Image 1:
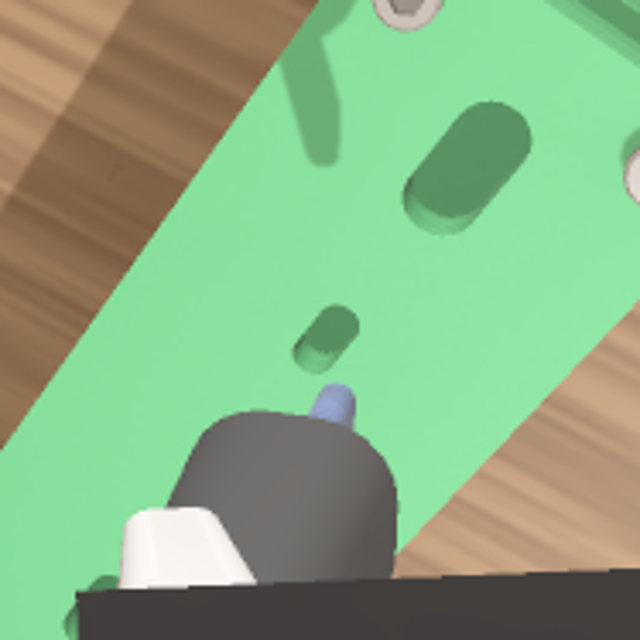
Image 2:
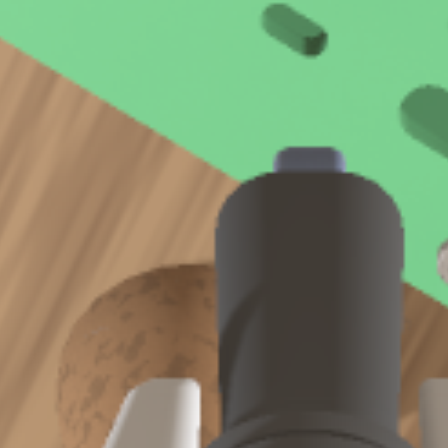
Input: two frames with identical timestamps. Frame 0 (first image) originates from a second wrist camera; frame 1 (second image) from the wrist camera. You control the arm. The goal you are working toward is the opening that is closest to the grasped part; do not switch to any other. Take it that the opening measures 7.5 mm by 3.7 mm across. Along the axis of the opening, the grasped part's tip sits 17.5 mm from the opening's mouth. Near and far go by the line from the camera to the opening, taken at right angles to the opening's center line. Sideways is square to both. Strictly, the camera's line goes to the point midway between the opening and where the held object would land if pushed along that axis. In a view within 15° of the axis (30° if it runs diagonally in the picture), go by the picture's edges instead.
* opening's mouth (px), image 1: [325, 340]
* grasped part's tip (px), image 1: [337, 420]
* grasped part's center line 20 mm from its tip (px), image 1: [271, 553]
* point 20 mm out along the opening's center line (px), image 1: [267, 444]
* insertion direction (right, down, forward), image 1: [0.37, -0.38, 0.84]
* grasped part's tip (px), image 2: [309, 160]
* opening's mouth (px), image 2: [294, 30]
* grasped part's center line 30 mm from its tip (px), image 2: [309, 360]
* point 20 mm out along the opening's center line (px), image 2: [292, 125]
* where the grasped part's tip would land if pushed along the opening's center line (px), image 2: [309, 74]
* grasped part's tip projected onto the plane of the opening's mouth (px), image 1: [382, 329]

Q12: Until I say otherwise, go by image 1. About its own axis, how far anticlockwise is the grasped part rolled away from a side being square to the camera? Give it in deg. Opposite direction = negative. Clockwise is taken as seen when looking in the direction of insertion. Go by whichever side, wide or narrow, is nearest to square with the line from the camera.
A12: 21

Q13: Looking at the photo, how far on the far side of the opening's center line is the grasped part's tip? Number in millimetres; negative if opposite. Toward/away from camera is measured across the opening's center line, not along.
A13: -3

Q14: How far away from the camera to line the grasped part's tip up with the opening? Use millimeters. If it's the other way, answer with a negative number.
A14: 3

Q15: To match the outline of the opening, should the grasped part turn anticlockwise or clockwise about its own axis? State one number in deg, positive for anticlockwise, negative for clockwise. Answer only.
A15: -34

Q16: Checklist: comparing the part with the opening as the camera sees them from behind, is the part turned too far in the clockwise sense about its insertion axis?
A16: No
